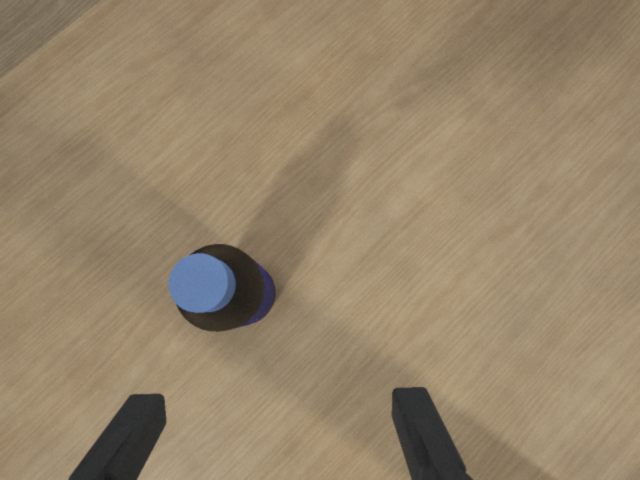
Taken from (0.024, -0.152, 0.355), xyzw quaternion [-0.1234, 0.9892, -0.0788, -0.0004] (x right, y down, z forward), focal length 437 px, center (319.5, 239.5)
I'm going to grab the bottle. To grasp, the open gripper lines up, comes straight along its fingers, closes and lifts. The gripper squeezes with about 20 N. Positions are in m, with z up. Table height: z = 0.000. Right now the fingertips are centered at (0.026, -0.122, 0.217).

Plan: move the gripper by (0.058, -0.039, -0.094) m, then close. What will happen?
It's held firmly, and lifts cleanly.
